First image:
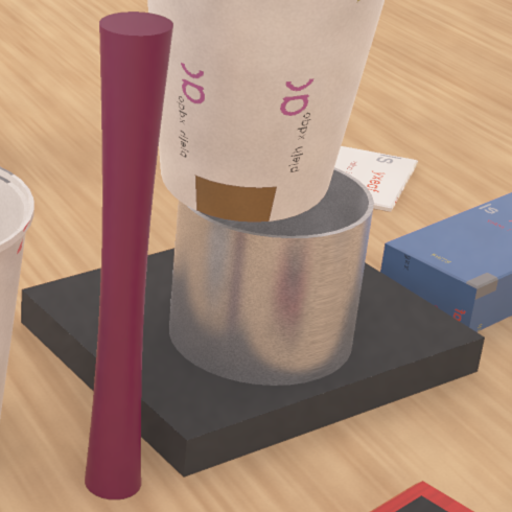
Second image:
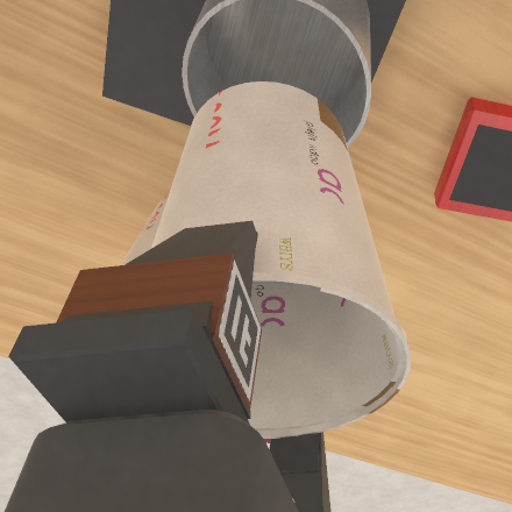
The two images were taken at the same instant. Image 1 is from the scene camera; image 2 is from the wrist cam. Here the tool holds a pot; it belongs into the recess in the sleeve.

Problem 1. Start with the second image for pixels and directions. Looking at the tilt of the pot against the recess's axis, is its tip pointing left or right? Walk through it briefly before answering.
Tip at [268, 151]
50 mm back along its center line: [267, 274]
If it were straight, that would be at [248, 257]
The difference has a component of 21.7 px right
At about 3.91 px/mm, that's 21.7 / 3.91 = 5.5 mm
Its tail end leans asin(5.5 / 50) = 6° that way, so its tip points left
Answer: left
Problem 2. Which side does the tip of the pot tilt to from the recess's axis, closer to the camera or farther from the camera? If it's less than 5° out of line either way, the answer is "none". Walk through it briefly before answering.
If it were straight, the pot would be seen about 32° from end-on
It's seen about 39° from end-on
Its tail end leans 39 - 32 = 7° farther from the camera, so its tip points closer to the camera
Answer: closer
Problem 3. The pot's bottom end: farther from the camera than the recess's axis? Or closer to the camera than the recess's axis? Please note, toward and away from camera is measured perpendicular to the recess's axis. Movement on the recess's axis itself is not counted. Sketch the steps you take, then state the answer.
The second image: tip at [268, 151], recess at [277, 91]
The first image: tip at [244, 173], recess at [275, 193]
Let g be the gap along the axis, d the offset away from the second image's camera, and s the offset to the right in the second image
s ≈ 0.7 mm
In the second image it looks 17.7 mm out along the axis: 0.46 g + 0.89 d = 17.7
In the first image it looks 4.9 mm out along the axis: 0.9 g - 0.31 d - 0.29 s = 4.9
Solving: g = 10.6 mm, d = 14.4 mm
Answer: farther
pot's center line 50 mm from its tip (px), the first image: [261, 15]
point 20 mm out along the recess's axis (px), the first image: [282, 131]
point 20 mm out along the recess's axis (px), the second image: [271, 124]
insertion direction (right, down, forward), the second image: [0.00, -0.74, 0.67]
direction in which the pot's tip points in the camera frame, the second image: [-0.08, -0.82, 0.57]
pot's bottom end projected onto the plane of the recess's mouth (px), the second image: [272, 133]
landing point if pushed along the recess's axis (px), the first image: [241, 206]
